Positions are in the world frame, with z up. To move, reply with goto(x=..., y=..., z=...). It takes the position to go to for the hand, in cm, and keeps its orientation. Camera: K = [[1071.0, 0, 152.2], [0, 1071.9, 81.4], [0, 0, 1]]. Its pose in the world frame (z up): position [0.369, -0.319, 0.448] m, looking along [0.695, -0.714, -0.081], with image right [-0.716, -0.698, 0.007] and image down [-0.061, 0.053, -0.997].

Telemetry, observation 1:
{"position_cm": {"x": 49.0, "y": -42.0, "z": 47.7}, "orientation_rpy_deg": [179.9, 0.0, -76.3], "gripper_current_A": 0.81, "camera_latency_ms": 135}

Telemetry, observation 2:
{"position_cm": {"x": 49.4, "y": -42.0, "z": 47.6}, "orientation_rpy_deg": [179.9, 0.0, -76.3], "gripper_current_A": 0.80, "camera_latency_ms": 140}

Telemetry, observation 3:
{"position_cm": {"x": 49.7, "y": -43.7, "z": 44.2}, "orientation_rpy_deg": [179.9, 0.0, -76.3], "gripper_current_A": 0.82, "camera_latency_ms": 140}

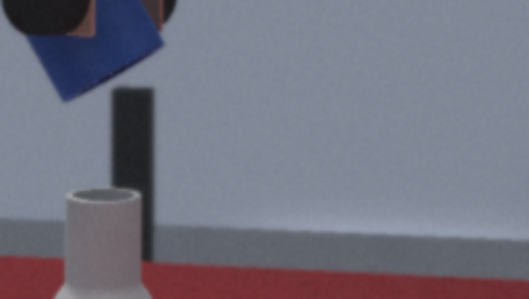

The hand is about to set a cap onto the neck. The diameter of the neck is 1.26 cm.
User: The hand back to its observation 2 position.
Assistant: goto(x=49.4, y=-42.0, z=47.6)

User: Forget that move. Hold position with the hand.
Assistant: goto(x=49.7, y=-43.7, z=44.2)
